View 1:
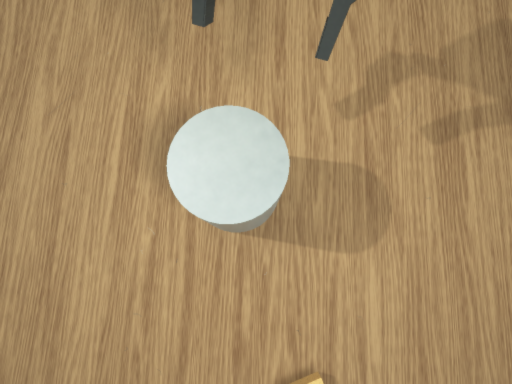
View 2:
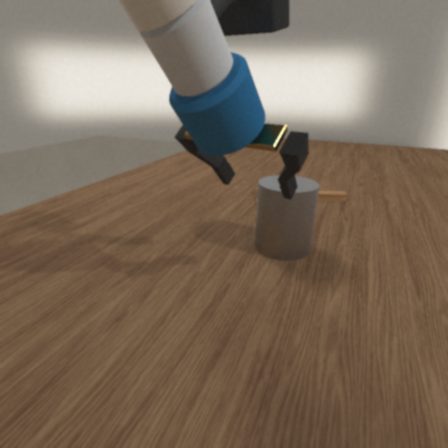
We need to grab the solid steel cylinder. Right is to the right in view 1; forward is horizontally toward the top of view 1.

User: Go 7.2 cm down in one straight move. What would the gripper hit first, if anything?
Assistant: Nothing
